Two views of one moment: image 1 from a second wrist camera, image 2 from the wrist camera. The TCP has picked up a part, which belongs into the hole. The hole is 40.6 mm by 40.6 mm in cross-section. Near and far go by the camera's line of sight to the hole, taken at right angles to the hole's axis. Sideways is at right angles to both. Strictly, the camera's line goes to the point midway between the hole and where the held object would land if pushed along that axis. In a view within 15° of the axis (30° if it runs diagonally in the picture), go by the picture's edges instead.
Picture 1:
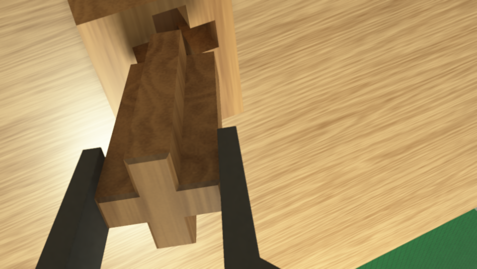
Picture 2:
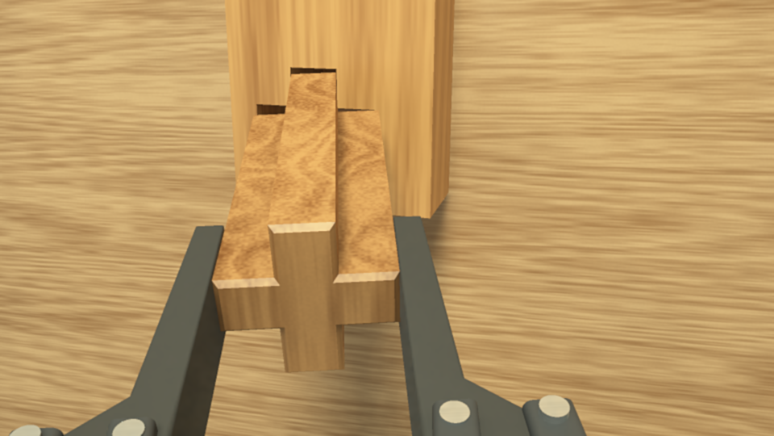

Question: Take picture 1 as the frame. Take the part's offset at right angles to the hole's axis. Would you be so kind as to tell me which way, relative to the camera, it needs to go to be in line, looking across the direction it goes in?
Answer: Toward the camera
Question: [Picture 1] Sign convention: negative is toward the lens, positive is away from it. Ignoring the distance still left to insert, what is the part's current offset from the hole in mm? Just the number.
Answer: 1.2
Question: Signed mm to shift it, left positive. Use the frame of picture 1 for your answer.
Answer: -5.9 mm
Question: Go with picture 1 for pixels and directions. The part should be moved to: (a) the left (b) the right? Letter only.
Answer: b
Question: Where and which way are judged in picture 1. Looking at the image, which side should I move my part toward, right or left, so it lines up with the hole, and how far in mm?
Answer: Right, 5.9 mm
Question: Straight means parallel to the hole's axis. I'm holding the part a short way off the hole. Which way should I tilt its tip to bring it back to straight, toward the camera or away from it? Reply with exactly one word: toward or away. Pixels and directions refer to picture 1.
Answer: toward
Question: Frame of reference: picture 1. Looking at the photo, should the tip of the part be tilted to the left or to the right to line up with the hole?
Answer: To the left.
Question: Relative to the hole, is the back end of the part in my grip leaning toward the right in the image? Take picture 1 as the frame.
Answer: No
